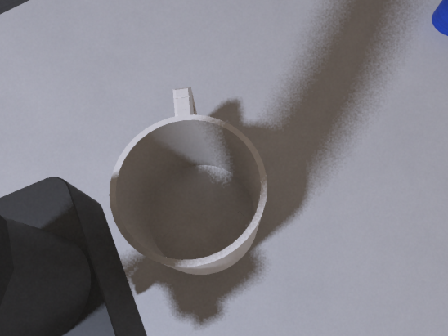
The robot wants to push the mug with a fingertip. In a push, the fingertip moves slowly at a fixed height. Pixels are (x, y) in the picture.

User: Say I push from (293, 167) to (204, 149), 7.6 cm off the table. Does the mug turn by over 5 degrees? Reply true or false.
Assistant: true
